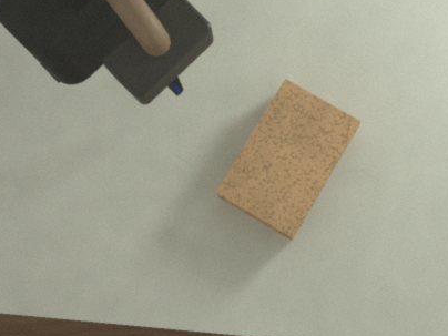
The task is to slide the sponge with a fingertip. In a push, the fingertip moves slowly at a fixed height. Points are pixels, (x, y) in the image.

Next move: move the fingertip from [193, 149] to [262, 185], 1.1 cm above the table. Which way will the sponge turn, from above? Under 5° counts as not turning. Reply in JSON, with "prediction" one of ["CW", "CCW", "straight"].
{"prediction": "CCW"}
